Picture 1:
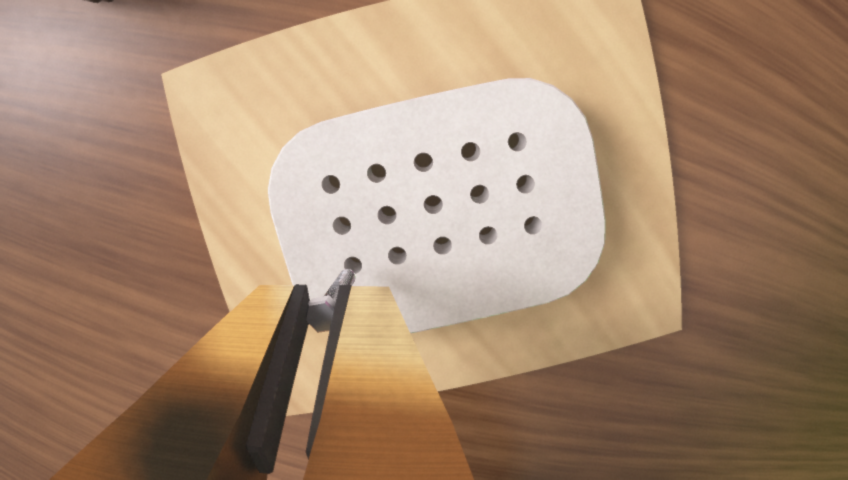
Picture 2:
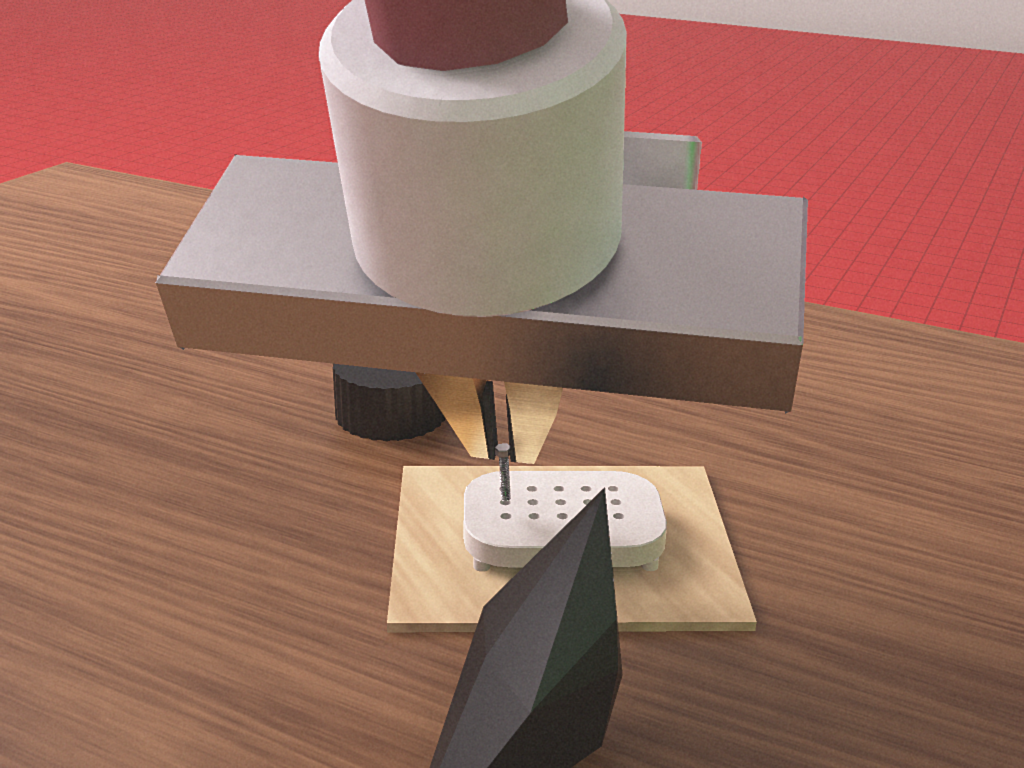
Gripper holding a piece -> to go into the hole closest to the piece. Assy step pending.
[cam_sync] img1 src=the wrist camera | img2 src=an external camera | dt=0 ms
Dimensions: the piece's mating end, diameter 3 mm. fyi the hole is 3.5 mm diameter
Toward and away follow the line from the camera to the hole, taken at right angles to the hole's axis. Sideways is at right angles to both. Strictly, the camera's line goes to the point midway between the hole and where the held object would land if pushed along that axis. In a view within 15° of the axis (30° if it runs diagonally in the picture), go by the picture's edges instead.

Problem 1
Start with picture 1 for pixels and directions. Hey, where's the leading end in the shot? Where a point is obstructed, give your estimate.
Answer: [347, 276]
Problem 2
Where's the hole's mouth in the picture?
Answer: [352, 265]
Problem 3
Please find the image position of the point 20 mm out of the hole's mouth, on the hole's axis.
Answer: [334, 306]
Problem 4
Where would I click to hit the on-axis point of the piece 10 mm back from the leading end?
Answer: [334, 297]
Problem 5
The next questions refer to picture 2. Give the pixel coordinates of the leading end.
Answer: [506, 498]
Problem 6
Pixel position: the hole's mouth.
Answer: [505, 516]
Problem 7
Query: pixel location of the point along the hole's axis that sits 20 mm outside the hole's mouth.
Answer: [507, 458]
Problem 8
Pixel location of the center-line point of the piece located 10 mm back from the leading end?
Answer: [504, 469]
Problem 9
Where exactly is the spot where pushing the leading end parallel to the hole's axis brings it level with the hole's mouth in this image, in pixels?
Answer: [505, 516]
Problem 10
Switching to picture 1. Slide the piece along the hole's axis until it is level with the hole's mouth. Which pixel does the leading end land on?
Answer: [352, 265]
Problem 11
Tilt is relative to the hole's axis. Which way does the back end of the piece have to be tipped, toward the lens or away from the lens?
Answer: Toward the lens
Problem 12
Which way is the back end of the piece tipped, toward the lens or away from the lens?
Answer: Away from the lens
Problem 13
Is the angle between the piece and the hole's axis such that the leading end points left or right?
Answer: right
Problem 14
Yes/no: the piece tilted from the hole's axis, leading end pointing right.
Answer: yes
